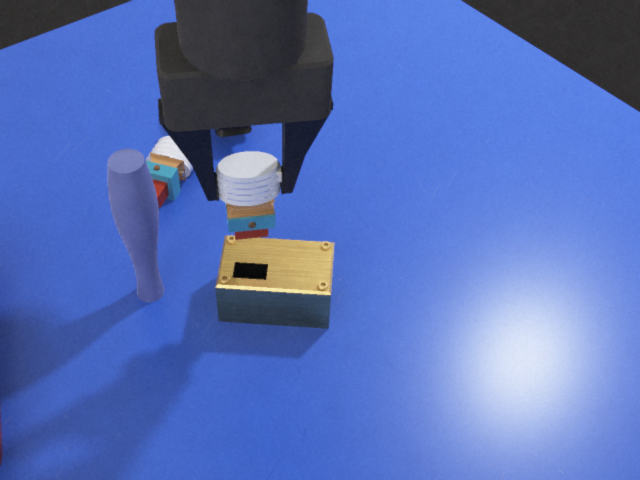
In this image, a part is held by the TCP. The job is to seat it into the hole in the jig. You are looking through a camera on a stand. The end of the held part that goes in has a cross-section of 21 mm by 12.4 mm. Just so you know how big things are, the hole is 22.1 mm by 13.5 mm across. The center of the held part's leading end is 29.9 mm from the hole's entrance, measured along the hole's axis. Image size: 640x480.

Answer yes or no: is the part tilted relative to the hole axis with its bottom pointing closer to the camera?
No
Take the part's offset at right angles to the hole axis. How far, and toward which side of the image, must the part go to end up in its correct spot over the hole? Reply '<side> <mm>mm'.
left 1.5mm
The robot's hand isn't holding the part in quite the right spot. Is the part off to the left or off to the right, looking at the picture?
It's off to the right.
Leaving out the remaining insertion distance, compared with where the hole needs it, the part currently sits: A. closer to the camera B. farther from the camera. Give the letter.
B
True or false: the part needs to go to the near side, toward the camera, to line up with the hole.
True
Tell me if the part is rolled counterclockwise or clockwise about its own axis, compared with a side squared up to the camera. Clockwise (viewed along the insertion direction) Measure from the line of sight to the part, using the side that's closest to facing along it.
Counterclockwise
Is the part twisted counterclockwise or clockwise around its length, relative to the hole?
Counterclockwise
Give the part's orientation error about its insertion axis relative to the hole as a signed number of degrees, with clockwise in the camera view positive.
-13°
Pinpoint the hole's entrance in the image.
(250, 270)
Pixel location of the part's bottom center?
(250, 230)
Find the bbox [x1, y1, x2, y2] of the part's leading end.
[234, 222, 267, 239]
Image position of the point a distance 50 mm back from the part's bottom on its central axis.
(248, 179)
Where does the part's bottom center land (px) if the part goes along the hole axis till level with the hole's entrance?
(252, 261)
